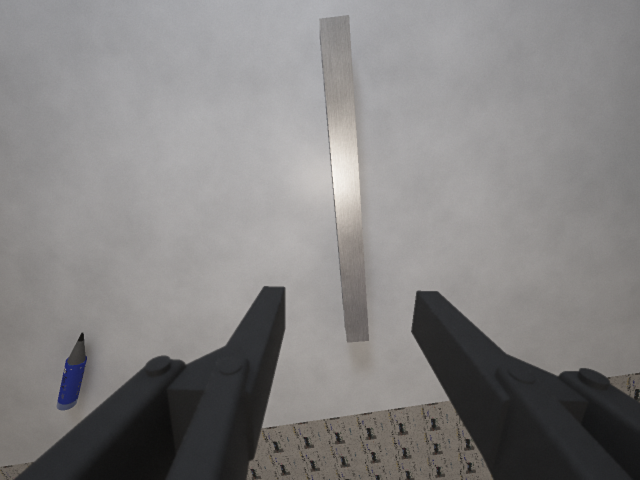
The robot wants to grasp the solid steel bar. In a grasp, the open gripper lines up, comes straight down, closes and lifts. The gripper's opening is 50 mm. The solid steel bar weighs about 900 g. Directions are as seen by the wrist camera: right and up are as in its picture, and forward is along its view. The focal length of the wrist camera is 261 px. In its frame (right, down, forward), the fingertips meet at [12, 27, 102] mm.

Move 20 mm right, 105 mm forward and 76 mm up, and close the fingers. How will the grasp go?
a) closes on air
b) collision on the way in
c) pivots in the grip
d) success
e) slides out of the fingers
d

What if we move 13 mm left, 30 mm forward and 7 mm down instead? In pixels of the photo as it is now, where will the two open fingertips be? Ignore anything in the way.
[268, 306] and [367, 309]

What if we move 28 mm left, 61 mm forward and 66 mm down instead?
[254, 388] and [334, 390]

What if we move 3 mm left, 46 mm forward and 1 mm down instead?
[290, 288] and [378, 290]

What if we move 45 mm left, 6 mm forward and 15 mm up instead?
[176, 269] and [298, 272]
